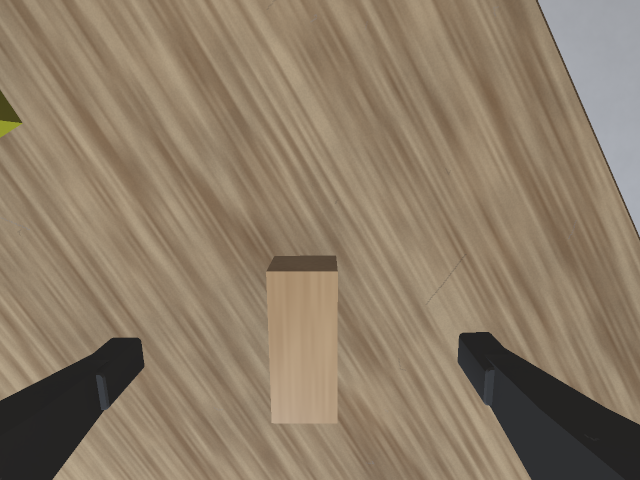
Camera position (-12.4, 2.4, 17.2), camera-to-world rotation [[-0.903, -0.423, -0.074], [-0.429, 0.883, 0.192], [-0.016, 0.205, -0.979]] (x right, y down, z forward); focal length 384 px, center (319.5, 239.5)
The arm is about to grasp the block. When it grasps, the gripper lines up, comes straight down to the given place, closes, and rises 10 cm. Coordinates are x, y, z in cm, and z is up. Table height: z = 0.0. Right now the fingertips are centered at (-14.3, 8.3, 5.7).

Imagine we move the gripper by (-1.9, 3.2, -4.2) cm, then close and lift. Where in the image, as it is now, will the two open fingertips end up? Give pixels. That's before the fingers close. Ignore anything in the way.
(200, 381) and (427, 378)

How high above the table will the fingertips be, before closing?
1.4 cm

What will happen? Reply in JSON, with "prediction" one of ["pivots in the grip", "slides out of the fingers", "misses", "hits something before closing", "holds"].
{"prediction": "holds"}

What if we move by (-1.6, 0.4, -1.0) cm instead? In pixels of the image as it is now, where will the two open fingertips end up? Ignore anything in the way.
(192, 367) and (481, 363)

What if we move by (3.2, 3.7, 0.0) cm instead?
(20, 406) and (320, 402)

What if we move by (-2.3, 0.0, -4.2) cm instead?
(237, 327) and (472, 323)

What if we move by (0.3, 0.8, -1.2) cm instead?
(143, 352) and (428, 347)

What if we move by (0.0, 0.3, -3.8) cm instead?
(181, 314) and (423, 310)

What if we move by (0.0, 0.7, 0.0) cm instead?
(136, 369) and (447, 365)

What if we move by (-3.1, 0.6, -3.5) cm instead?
(244, 352) and (487, 348)
